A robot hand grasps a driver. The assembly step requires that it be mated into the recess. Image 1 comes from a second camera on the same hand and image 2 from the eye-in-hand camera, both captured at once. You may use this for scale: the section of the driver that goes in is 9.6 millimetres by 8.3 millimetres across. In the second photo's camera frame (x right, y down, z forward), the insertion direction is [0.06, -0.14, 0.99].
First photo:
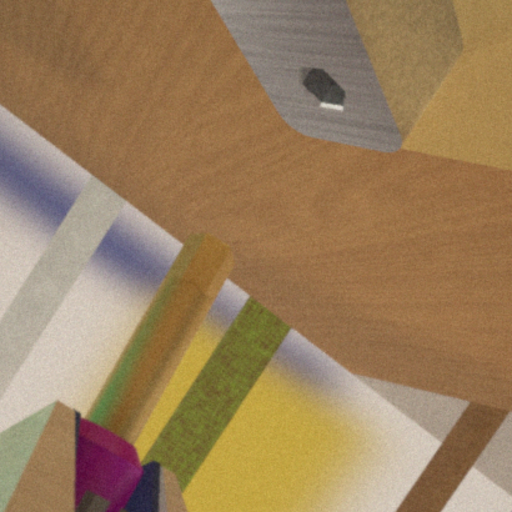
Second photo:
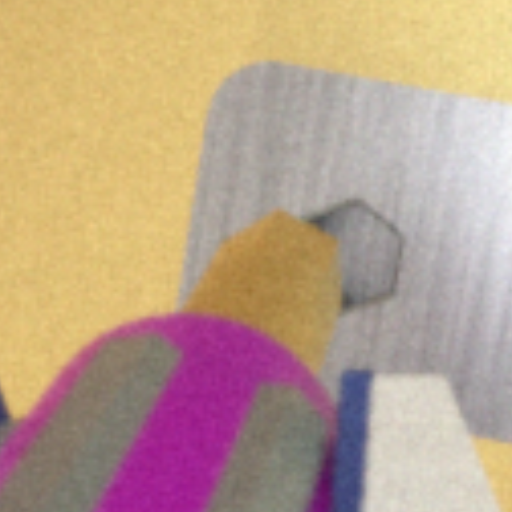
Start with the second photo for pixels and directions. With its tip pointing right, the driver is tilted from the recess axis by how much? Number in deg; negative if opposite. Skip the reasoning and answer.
-3
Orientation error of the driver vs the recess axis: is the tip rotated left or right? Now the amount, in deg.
left, 3°
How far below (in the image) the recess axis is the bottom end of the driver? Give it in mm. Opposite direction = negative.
-0.7
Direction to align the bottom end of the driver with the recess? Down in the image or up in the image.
down
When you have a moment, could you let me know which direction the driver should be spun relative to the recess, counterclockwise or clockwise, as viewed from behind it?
Clockwise
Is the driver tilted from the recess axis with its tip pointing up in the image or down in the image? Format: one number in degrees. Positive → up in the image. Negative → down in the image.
11
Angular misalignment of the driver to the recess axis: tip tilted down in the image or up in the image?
up
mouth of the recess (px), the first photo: (321, 88)
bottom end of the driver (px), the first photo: (214, 246)
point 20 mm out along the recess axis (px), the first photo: (258, 185)
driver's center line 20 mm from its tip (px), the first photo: (160, 341)
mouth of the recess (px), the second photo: (347, 257)
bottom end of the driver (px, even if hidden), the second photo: (283, 271)
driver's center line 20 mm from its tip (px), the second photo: (246, 350)
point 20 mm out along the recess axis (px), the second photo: (308, 270)
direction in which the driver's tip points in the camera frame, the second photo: [0.00, -0.33, 0.94]
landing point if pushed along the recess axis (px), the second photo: (352, 249)
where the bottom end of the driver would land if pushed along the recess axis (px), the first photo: (317, 86)
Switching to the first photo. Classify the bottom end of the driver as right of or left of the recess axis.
left
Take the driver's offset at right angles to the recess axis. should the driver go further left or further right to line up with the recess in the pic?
further right
